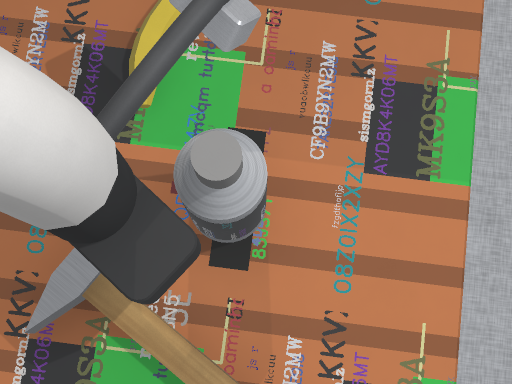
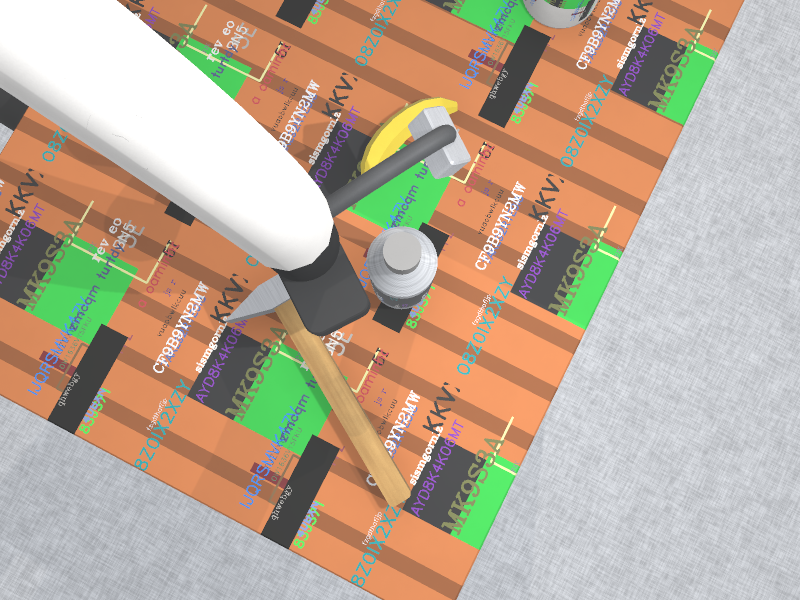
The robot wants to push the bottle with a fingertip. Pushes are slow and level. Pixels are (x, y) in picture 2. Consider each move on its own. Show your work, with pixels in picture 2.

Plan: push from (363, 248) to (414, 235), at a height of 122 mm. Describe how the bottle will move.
Center of mass: (401, 269)
The push is 122 mm up, and the edge of the base is 28 mm past the center of mass.
Tipping takes table friction over about 0.2, and most tables have more.
Answer: It starts to tip over.

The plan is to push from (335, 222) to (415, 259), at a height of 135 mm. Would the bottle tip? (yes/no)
Center of mass: (401, 269)
The push is 135 mm up, and the edge of the base is 28 mm past the center of mass.
Tipping takes table friction over about 0.2, and most tables have more.
Answer: yes
